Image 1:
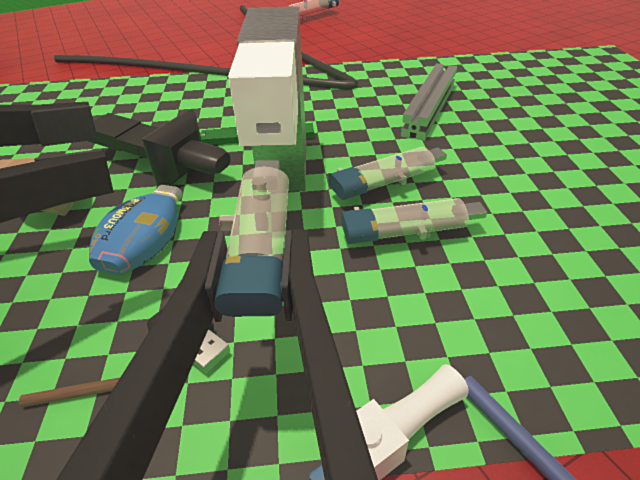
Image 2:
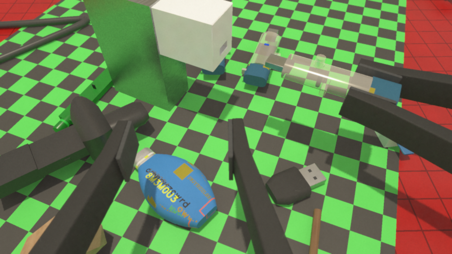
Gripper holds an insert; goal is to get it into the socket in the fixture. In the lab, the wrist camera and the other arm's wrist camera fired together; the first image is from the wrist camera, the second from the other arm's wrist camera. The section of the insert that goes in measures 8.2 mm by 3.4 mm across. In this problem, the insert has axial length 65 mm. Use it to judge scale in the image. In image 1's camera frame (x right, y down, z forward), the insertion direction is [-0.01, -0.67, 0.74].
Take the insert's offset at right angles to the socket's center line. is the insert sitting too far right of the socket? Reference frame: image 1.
yes

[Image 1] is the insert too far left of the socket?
no

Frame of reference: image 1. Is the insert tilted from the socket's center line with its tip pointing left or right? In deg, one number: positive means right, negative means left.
0
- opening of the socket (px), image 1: [268, 128]
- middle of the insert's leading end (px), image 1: [267, 164]
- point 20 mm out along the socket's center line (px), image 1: [264, 155]
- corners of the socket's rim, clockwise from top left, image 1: [255, 123], [279, 123], [280, 133], [257, 134]
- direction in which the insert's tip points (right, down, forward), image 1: [-0.01, -0.67, 0.74]
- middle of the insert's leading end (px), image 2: [267, 59]
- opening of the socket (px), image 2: [223, 47]
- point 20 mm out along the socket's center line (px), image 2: [257, 58]
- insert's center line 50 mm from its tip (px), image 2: [364, 89]
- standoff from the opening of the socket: 25.3 mm
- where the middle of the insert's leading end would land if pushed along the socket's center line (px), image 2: [225, 46]
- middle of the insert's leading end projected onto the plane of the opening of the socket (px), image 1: [272, 129]
